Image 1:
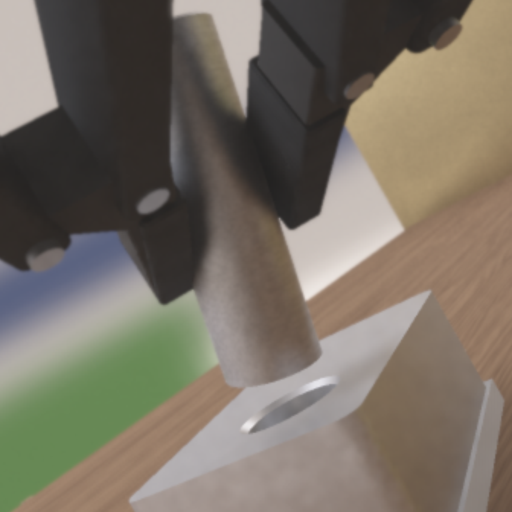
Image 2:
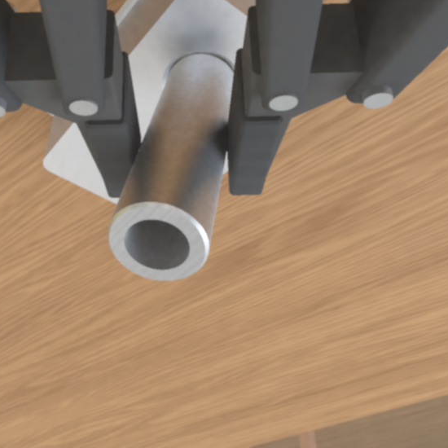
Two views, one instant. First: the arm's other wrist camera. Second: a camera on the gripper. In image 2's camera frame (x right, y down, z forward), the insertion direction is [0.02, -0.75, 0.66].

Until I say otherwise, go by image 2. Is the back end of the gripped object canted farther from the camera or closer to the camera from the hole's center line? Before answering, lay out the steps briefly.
Tip at (201, 87)
50 mm back along its center line: (169, 201)
If it were straight, that would be at (204, 237)
The difference has a component of 30.6 px closer to the camera
At about 3.17 px/mm, that's 30.6 / 3.17 = 9.7 mm
Its back end leans asin(9.7 / 50) = 11° that way, so its tip points farther from the camera
So: closer

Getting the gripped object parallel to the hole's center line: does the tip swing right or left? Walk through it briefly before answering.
Tip at (201, 87)
50 mm back along its center line: (169, 201)
If it were straight, that would be at (204, 237)
The difference has a component of 33.8 px left
At about 4.95 px/mm, that's 33.8 / 4.95 = 6.8 mm
Its back end leans asin(6.8 / 50) = 8° that way, so its tip points right
So: left

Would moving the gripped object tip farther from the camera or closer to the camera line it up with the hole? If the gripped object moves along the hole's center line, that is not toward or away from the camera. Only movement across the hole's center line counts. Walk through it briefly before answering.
Image 2: tip at (201, 87), hole at (200, 83)
Image 1: tip at (273, 365), hole at (289, 404)
Let g be the gap along the axis, d the offset away from image 2's camera, and s the offset to the right in image 2
s ≈ 0.3 mm
In image 2 it looks 1.0 mm out along the axis: 0.6 g + 0.8 d = 1.0
In image 1 it looks 7.6 mm out along the axis: 0.98 g + 0.19 d - 0.04 s = 7.6
Solving: g = 8.8 mm, d = -5.4 mm
So: farther
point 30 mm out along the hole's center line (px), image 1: (213, 268)
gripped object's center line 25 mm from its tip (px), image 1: (230, 238)
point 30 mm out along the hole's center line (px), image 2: (202, 158)
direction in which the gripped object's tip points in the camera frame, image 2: [0.17, -0.60, 0.78]
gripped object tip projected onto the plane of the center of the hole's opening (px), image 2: (201, 68)
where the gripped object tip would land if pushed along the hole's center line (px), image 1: (296, 406)

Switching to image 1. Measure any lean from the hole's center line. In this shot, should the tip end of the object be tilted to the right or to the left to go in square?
It should be tilted to the right.
